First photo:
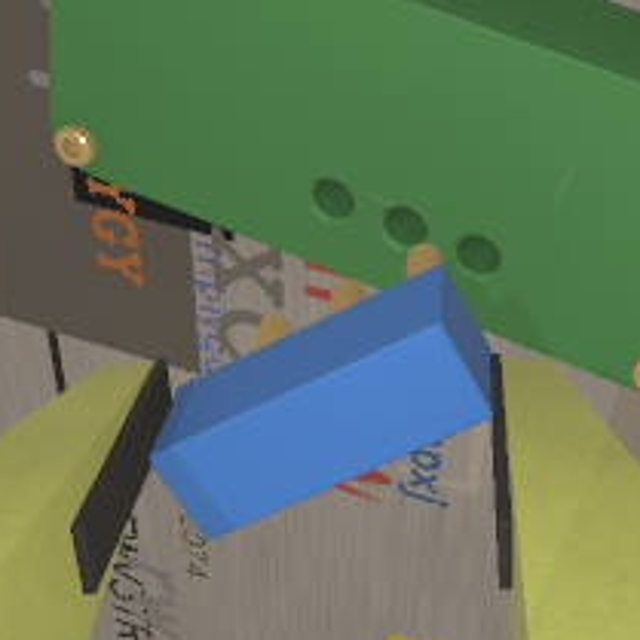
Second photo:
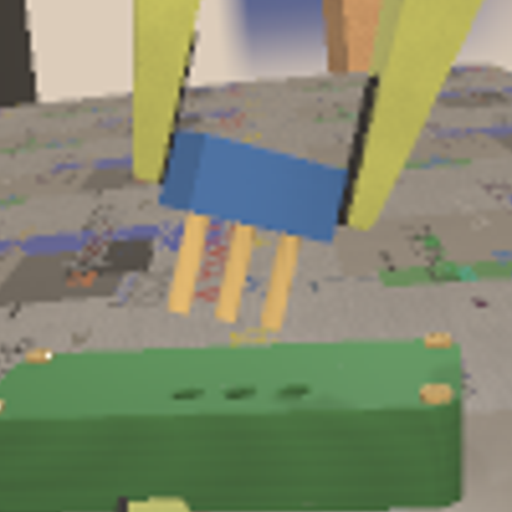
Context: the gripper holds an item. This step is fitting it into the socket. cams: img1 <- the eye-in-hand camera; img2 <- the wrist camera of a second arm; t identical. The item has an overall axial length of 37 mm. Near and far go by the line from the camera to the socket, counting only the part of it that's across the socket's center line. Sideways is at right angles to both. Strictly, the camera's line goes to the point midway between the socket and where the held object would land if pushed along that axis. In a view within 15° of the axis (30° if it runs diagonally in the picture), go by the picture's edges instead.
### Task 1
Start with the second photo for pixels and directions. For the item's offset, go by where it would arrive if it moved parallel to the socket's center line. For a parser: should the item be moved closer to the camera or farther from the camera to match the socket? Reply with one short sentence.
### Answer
It should be moved farther from the camera.
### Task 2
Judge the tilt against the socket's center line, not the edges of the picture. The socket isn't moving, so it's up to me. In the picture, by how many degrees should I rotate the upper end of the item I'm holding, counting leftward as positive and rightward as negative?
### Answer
18.3°
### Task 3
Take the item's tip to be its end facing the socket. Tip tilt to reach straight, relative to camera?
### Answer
10.3° away from the camera.
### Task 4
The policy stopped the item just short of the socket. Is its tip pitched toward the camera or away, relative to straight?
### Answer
Its tip is pitched toward the camera.
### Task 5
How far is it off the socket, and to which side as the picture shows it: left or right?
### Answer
2 mm to the left
